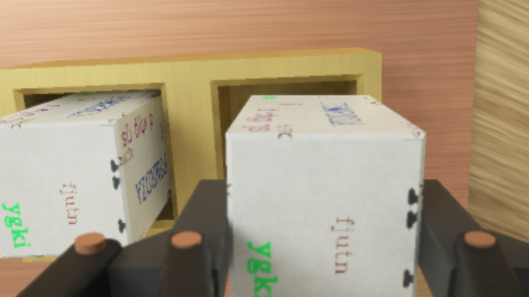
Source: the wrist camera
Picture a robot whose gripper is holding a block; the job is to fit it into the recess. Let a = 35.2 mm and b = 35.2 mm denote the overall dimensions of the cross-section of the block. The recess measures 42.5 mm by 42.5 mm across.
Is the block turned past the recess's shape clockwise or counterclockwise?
clockwise
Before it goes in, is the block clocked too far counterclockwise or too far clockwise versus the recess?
clockwise
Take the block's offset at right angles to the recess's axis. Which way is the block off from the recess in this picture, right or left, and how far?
Right, 6.1 mm
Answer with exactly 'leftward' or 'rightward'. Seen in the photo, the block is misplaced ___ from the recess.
rightward
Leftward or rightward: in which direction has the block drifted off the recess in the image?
Rightward
